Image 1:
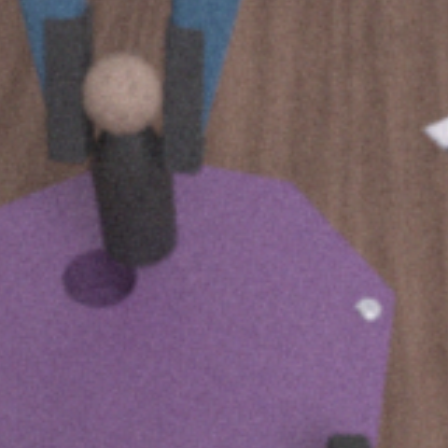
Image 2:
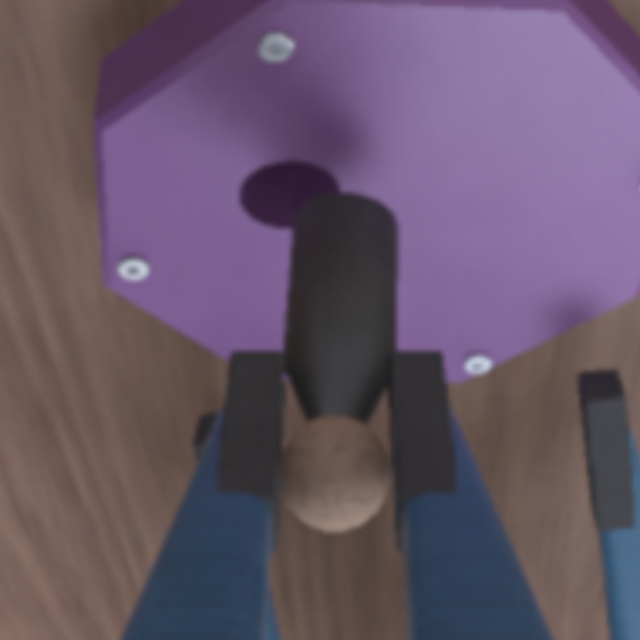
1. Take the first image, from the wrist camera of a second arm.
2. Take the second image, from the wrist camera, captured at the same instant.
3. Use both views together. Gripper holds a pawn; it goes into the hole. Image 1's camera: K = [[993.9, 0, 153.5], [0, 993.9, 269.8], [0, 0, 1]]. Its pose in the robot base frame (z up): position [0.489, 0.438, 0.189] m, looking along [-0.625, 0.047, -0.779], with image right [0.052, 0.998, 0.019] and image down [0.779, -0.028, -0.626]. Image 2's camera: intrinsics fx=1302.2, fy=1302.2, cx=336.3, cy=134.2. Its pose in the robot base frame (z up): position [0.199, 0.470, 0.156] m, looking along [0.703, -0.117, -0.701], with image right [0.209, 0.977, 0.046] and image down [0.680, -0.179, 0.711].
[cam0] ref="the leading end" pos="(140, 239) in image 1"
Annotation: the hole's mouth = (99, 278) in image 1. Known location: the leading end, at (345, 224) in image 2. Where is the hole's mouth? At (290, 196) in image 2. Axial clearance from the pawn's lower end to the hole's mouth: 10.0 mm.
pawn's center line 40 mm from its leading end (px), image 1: (122, 101)
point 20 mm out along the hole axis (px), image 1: (97, 218)
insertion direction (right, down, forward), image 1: [-0.02, 0.63, 0.78]
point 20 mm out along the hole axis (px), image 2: (292, 295)
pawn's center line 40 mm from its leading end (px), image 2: (335, 459)
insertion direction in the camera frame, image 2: [-0.05, -0.71, 0.70]
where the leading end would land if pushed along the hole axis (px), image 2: (342, 176)
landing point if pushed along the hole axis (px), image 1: (140, 268)
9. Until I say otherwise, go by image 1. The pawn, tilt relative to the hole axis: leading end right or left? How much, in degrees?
right, 5.2°
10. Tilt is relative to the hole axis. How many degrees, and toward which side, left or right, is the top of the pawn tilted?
5.2 degrees, left
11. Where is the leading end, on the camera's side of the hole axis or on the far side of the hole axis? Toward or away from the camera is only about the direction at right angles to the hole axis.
far side
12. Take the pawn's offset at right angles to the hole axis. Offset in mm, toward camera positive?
-2.6 mm
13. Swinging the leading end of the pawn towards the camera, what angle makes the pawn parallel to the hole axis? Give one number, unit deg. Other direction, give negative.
0.9
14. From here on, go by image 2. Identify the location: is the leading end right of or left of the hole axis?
right
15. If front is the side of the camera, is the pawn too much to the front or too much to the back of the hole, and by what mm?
Too much to the front, 4.1 mm.
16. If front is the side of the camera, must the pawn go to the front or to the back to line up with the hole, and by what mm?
To the back, 4.1 mm.
